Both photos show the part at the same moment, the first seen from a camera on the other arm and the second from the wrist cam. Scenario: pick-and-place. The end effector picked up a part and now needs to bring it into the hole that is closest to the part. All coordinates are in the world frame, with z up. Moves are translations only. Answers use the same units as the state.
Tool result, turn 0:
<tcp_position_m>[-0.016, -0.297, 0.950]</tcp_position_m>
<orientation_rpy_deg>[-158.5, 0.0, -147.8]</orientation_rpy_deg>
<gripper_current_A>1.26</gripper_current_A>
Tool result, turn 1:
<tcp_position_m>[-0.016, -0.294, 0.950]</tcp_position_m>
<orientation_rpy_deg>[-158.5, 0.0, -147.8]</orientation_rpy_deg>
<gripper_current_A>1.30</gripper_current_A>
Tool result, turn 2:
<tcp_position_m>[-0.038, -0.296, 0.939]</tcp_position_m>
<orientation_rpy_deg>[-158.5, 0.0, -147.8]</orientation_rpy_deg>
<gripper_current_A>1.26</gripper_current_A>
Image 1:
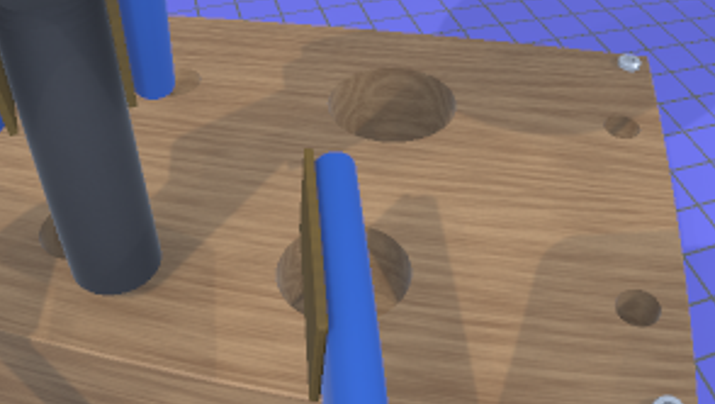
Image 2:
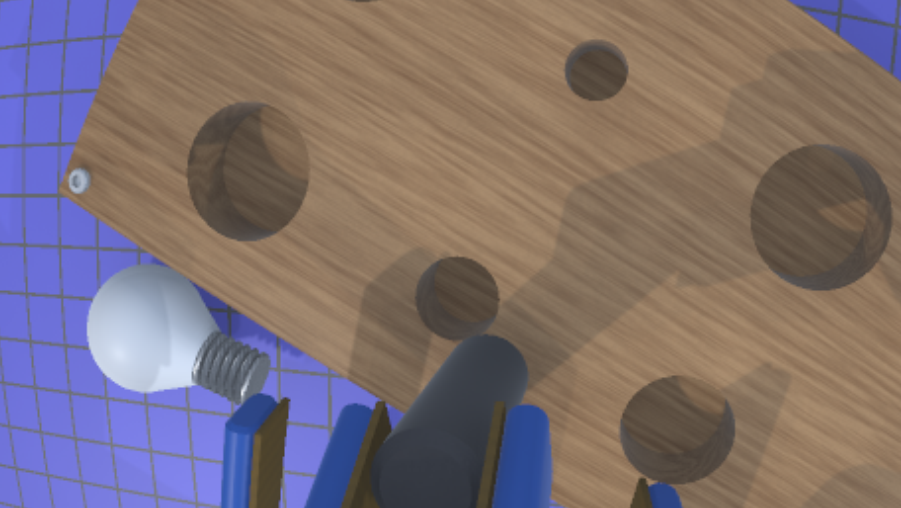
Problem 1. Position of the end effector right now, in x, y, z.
[-0.038, -0.296, 0.939]
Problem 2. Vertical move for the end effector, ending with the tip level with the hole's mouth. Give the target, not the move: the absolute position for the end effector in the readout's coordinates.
[-0.038, -0.296, 0.938]
